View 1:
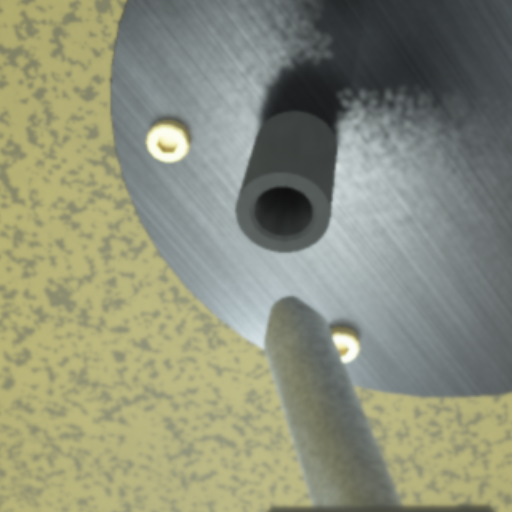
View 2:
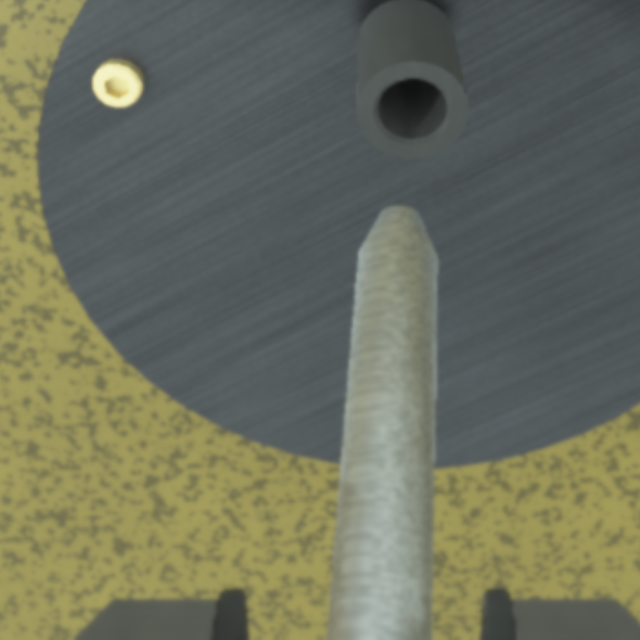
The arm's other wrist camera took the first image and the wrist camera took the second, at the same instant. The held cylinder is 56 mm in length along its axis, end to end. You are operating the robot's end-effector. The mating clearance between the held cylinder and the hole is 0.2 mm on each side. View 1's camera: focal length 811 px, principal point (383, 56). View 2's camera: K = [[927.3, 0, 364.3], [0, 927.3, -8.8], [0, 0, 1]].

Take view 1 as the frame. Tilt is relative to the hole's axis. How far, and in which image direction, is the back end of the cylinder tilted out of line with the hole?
20.7° to the right

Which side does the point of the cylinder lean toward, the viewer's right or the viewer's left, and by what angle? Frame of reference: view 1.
The viewer's left, 20.7°

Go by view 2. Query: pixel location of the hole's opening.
(412, 111)

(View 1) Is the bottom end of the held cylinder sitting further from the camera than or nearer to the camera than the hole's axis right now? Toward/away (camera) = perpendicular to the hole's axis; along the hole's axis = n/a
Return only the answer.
Further

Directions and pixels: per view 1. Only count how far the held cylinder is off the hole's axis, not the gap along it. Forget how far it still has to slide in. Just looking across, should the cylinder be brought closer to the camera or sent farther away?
closer

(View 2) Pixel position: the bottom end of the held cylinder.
(399, 216)

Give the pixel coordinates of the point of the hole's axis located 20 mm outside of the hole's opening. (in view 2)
(424, 242)

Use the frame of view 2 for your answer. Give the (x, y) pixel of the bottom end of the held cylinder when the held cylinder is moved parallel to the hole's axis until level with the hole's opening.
(394, 127)

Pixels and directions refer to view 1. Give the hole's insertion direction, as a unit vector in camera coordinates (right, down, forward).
[0.00, -0.39, 0.92]

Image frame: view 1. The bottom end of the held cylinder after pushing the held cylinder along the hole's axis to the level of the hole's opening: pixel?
(299, 225)

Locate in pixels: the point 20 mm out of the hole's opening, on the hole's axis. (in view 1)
(258, 336)

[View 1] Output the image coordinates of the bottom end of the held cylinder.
(286, 309)

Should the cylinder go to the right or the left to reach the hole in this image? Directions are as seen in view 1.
The left

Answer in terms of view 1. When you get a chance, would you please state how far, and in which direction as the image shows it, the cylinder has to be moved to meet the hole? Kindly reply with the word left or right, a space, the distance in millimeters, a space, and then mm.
left 2 mm

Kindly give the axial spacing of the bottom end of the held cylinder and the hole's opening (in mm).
14 mm

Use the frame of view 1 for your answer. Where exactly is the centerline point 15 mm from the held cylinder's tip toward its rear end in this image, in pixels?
(330, 431)

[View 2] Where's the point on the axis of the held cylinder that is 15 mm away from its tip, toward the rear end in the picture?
(391, 393)

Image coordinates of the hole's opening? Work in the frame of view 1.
(283, 213)
